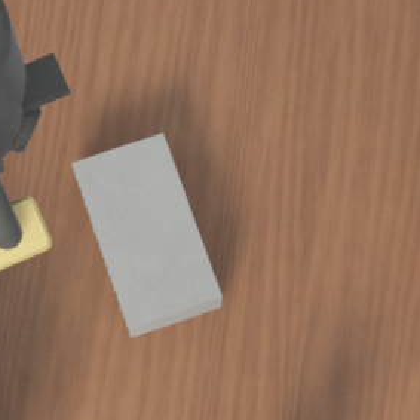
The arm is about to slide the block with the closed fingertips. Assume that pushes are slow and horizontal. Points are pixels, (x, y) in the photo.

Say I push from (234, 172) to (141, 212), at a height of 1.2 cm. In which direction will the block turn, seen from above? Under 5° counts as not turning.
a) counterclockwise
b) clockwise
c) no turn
a
